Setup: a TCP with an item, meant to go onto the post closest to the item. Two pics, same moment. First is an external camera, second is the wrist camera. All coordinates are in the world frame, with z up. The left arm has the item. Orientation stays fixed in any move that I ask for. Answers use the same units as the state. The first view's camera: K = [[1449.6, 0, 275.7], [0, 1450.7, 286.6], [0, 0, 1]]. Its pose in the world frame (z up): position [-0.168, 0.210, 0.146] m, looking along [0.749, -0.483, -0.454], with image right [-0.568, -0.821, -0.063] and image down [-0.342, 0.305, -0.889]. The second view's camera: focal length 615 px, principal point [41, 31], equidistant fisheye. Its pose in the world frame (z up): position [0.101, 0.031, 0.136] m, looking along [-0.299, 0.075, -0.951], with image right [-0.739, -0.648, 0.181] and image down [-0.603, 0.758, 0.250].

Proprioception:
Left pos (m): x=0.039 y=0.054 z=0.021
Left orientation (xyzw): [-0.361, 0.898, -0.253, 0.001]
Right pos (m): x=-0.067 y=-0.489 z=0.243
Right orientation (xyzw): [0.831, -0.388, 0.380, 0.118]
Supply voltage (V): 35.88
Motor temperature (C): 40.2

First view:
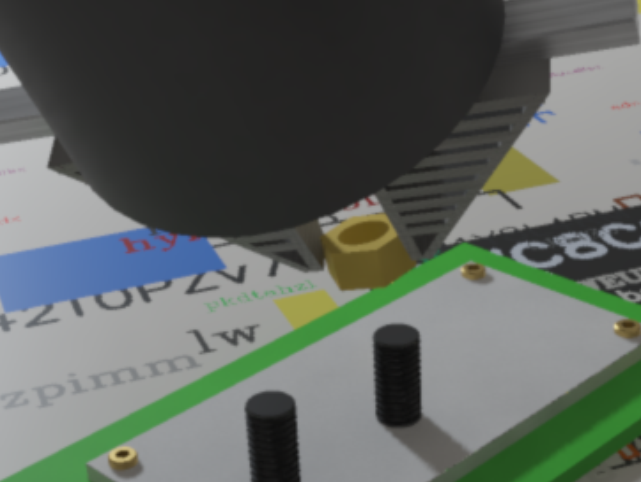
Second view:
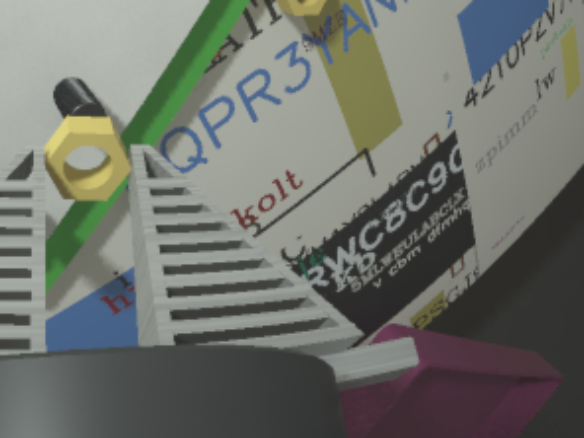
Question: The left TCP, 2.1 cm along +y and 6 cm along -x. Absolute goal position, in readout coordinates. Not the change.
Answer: x=-0.021 y=0.075 z=0.021
